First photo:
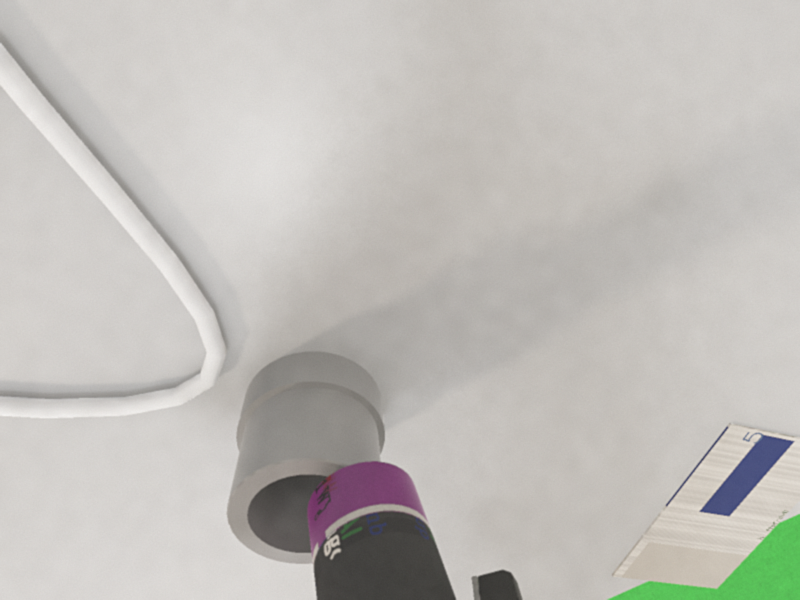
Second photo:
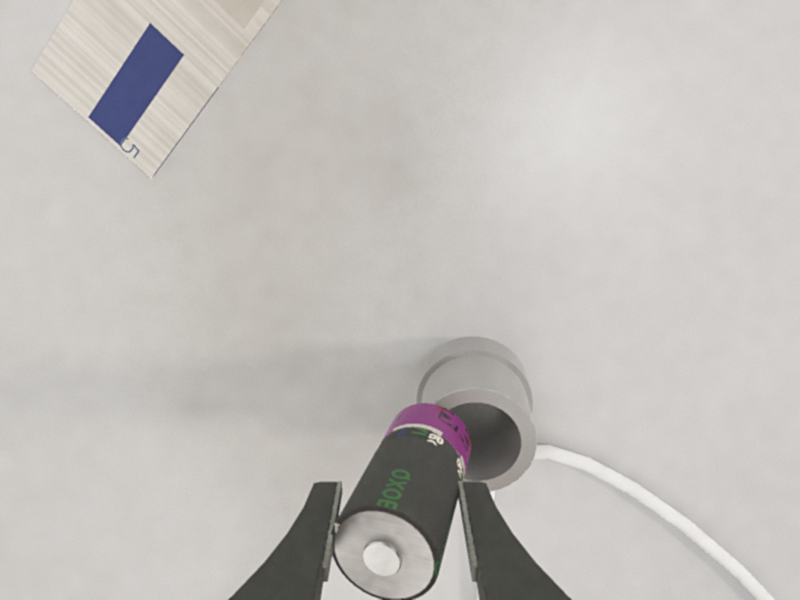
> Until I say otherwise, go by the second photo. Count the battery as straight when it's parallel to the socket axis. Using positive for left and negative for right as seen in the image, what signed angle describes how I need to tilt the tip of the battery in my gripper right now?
9°

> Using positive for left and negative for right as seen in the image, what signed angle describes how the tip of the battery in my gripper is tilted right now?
-9°

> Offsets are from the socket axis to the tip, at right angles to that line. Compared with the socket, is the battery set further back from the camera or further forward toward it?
Further forward

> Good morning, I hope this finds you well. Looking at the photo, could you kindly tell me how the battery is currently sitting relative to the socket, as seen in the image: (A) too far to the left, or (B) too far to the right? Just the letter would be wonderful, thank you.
A

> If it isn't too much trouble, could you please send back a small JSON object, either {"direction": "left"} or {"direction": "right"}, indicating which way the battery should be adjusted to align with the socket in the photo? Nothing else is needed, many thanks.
{"direction": "right"}
